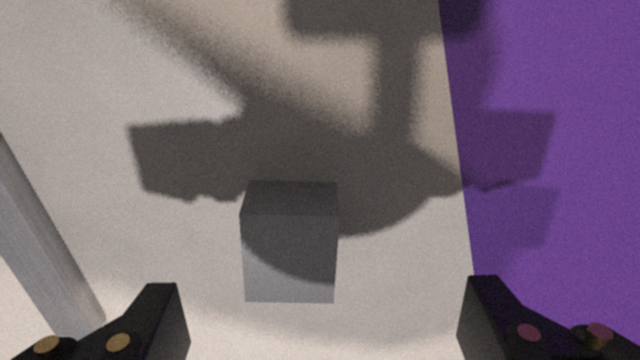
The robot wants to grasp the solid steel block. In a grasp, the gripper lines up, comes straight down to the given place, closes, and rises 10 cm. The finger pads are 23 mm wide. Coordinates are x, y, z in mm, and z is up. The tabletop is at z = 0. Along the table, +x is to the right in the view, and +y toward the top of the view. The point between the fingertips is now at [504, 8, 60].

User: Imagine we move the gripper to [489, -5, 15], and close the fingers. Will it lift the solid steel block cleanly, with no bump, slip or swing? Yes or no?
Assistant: Yes

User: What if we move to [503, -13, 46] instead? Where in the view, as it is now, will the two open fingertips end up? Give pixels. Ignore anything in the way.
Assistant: [201, 326] and [432, 320]

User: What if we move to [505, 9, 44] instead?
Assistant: [201, 272] and [448, 266]

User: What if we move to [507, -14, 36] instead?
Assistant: [220, 307] and [435, 302]

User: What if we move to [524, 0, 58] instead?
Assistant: [259, 327] and [524, 321]
